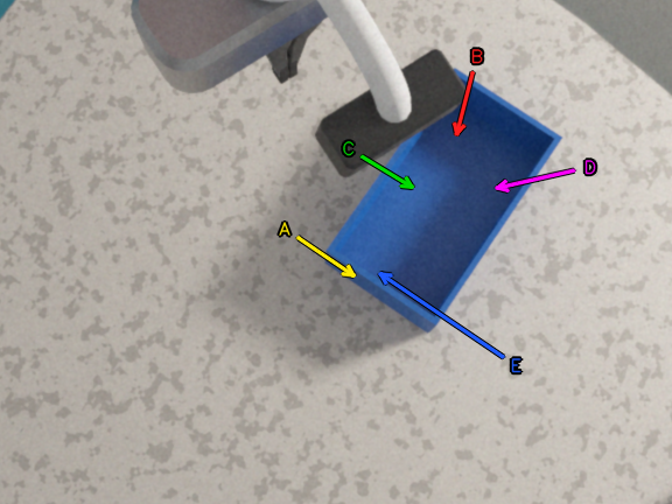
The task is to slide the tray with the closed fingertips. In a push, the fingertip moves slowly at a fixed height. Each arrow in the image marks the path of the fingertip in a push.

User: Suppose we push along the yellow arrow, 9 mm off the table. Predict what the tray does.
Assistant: It slides, and turns counterclockwise by about 15° (seen from above).
